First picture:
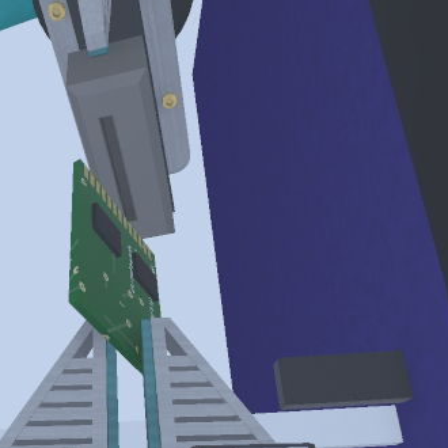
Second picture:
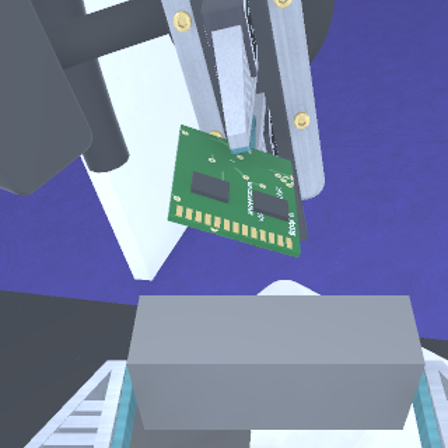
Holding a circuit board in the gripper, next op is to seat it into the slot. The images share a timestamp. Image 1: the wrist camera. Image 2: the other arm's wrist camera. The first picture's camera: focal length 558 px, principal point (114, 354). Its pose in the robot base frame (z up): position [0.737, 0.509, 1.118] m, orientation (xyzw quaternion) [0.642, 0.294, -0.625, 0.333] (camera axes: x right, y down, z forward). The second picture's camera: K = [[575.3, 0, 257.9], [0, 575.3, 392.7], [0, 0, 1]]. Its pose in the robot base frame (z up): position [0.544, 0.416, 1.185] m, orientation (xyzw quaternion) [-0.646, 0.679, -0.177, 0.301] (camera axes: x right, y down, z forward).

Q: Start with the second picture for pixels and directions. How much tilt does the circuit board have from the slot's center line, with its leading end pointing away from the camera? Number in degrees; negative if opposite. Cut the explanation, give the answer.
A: -1
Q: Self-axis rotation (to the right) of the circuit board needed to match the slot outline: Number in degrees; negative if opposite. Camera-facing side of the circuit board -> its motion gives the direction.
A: -20
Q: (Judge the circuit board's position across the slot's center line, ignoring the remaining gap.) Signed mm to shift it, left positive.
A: -7.3 mm
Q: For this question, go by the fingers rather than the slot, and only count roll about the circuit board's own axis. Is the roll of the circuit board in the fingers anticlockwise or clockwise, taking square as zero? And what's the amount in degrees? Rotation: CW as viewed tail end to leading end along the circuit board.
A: Anticlockwise, 32°
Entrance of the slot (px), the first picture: (119, 174)
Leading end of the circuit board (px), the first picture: (117, 211)
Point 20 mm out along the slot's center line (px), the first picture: (122, 227)
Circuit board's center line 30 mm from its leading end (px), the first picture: (122, 318)
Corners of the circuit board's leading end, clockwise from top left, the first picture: (73, 162), (80, 157), (154, 254), (148, 257)
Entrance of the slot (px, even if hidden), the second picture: (272, 316)
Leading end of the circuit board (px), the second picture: (235, 237)
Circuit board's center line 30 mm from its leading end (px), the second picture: (236, 161)
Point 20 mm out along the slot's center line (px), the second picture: (271, 247)
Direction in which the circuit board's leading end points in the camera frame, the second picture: [0.02, 0.78, -0.63]
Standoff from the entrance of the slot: 23.7 mm
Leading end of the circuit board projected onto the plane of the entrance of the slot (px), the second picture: (232, 317)
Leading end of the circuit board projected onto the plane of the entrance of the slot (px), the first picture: (114, 147)
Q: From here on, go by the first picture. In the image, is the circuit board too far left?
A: Yes
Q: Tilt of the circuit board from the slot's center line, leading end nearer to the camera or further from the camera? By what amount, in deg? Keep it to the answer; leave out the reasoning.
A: Further, 1°
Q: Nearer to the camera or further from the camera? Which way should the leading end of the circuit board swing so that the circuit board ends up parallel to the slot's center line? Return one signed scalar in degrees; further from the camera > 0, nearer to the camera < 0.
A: -1
